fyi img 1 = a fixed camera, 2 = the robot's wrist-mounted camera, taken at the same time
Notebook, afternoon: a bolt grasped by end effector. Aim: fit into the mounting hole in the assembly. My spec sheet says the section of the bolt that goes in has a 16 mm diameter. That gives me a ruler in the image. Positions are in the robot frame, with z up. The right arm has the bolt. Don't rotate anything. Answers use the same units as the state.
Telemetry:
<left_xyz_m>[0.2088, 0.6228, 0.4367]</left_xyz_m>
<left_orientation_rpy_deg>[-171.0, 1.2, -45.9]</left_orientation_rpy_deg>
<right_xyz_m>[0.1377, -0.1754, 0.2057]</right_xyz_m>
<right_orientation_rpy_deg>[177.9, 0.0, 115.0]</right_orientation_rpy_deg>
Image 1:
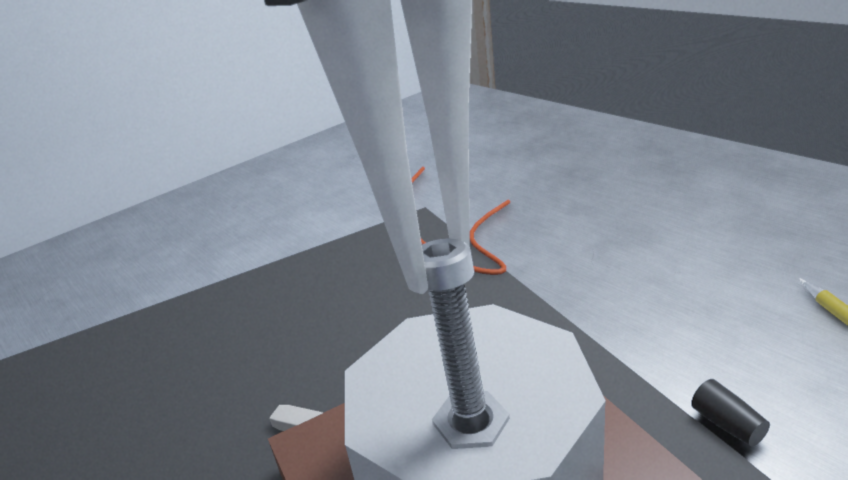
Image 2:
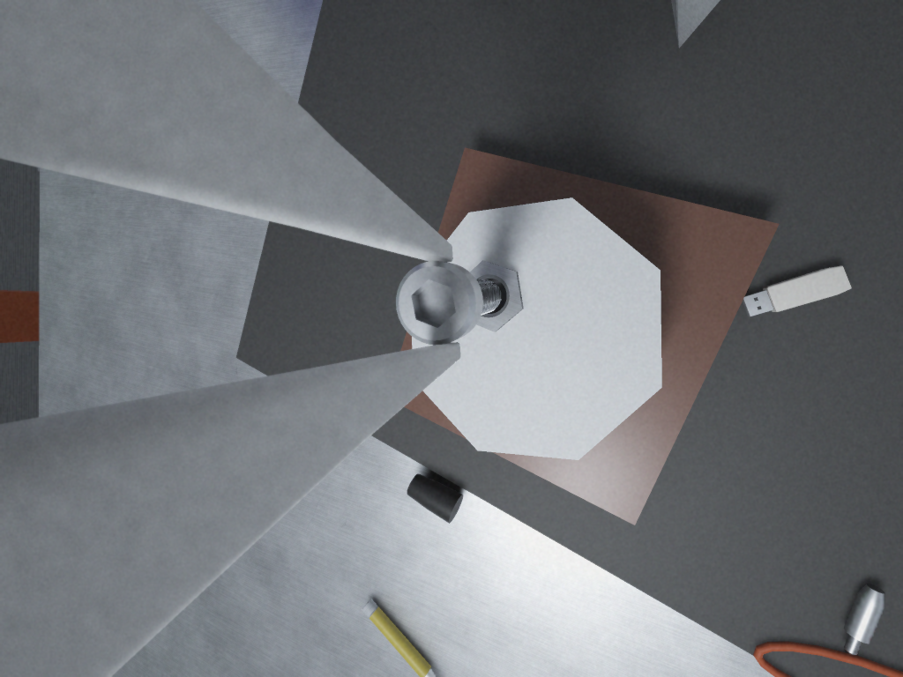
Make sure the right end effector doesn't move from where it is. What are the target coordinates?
[0.1377, -0.1754, 0.2057]
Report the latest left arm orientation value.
[-171.0, 1.2, -45.9]
